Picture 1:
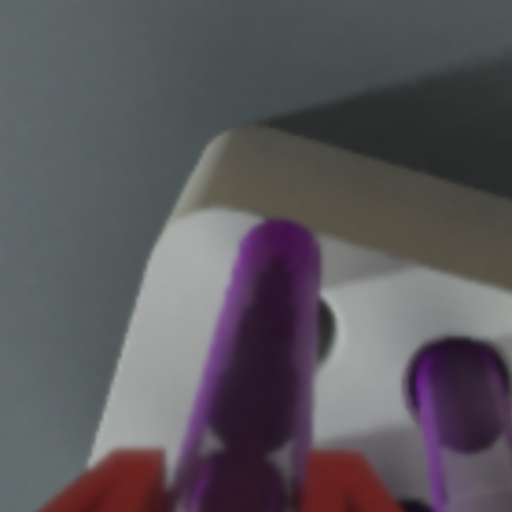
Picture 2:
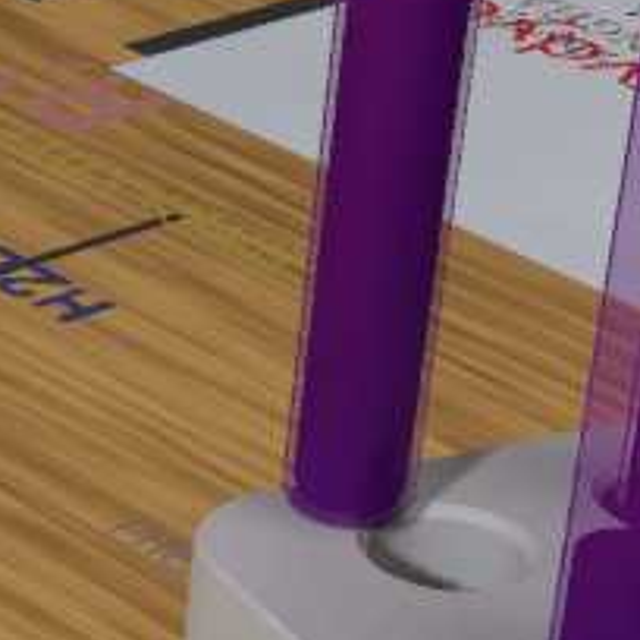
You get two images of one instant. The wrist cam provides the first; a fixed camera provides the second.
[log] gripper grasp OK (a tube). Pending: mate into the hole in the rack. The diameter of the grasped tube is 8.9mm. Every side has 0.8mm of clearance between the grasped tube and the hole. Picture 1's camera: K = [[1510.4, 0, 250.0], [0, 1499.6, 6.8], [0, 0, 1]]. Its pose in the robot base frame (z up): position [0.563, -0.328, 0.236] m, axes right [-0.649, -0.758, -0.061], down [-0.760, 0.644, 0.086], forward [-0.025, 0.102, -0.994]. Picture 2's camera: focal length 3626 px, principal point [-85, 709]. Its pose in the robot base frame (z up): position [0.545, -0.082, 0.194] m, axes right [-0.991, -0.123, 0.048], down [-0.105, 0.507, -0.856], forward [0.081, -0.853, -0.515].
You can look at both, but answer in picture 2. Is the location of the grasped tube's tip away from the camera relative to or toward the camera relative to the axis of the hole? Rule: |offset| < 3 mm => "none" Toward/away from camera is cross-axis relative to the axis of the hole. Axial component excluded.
away
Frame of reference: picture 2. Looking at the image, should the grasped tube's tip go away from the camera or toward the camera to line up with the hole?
toward
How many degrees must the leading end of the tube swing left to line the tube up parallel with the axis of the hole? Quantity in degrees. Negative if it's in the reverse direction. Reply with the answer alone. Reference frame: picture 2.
0
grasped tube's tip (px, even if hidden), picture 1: [279, 258]
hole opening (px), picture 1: [287, 334]
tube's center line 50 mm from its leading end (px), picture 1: [249, 436]
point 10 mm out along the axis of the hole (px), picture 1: [283, 365]
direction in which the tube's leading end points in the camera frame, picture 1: [0.06, -0.09, 0.99]
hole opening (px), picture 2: [448, 546]
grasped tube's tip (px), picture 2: [347, 500]
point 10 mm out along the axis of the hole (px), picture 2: [468, 407]
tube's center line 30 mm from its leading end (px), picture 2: [400, 70]
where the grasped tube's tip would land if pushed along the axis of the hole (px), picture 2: [346, 502]
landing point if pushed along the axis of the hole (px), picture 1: [279, 257]
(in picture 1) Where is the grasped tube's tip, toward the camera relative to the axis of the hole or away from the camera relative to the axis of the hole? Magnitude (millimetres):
toward, 8 mm
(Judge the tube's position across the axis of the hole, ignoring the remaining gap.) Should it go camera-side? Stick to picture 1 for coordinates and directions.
No.
